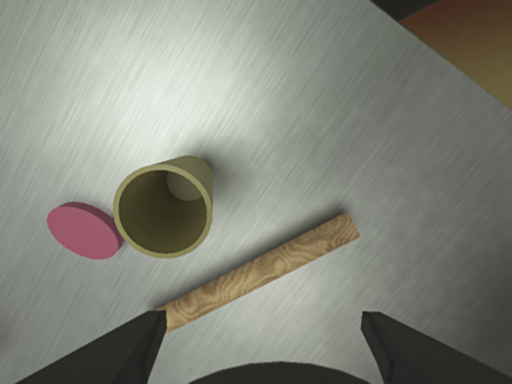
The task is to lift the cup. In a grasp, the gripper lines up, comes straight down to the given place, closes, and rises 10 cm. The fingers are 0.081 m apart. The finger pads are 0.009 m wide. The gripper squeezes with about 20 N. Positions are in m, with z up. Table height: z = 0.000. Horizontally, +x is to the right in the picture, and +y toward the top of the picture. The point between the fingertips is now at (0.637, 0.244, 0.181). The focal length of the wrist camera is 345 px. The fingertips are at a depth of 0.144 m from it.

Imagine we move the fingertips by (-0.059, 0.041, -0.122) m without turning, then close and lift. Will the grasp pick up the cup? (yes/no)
yes

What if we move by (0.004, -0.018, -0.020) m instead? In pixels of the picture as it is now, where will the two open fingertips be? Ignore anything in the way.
(186, 325) and (352, 326)

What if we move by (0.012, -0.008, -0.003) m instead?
(197, 330) and (384, 330)

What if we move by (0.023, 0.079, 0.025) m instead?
(209, 131) and (486, 136)

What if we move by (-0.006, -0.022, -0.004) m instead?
(158, 356) and (341, 357)

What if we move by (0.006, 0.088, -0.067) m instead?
(196, 98) and (346, 100)

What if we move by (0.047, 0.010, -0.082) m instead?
(270, 225) and (396, 226)

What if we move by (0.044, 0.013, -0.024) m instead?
(269, 261) and (438, 263)
